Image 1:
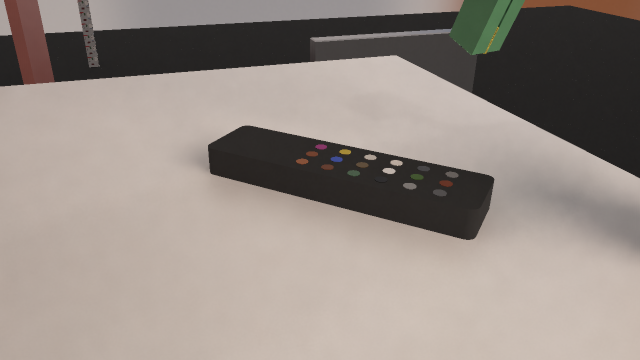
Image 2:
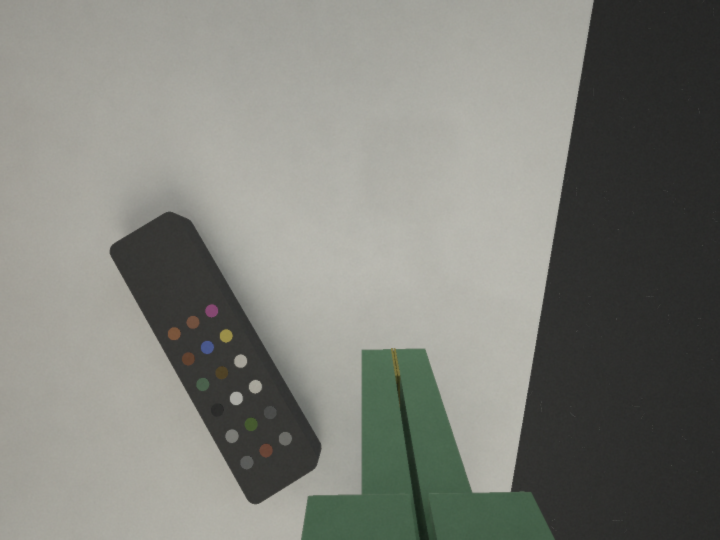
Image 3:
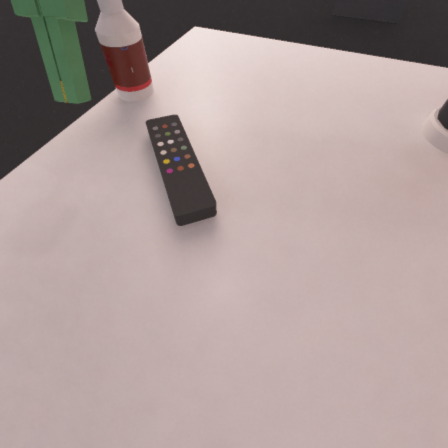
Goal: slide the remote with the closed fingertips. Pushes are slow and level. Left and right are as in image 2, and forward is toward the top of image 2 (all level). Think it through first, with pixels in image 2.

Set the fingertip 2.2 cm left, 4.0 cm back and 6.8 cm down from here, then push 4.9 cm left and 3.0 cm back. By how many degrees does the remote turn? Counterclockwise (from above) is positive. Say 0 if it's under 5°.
Center of mass: (217, 351)
Path: (345, 417) to (258, 471)
Looking along the push, its line passes 7.0 cm left of the center of mass.
Pushing on the left turns it clockwise.
Answer: -26
